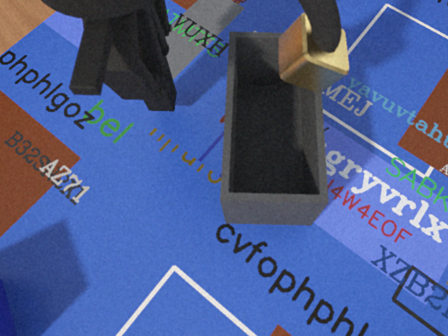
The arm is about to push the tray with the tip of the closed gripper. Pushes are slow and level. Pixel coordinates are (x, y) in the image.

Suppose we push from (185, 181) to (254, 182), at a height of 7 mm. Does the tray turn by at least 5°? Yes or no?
Yes
